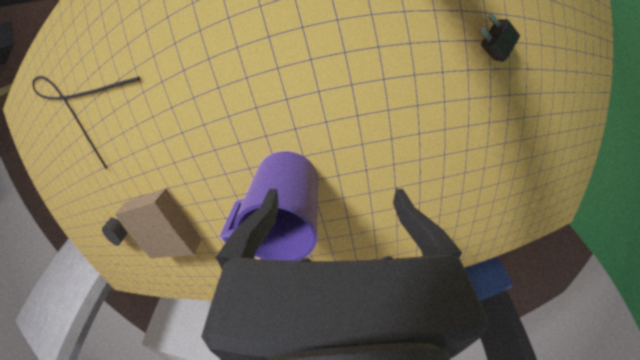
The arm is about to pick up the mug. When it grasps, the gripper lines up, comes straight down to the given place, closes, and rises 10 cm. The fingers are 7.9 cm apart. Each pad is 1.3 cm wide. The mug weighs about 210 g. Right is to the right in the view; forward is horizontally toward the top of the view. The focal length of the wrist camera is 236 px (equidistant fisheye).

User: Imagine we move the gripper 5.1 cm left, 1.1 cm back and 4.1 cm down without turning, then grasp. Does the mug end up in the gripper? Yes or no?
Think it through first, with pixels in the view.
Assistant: Open fingertips: (230, 178) and (319, 178)
Their height above the table: 6.3 cm
Way in: clear.
The fingers overlap it by 3.0 cm from their tips.
They only catch its edge, so the first finger pushes it aside.
Answer: No

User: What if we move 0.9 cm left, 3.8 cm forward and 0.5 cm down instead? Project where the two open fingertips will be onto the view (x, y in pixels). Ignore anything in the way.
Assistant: (259, 141) and (386, 141)

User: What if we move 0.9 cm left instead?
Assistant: (265, 196) and (381, 196)
